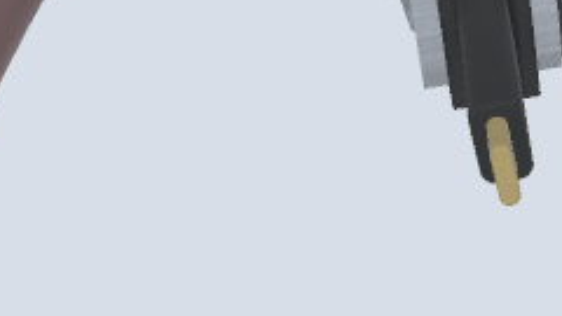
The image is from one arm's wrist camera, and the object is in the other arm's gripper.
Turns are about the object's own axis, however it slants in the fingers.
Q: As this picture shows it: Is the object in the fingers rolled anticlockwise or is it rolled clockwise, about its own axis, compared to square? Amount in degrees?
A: Anticlockwise, 4°

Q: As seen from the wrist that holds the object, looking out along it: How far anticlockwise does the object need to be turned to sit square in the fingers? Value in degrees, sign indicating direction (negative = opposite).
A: 4
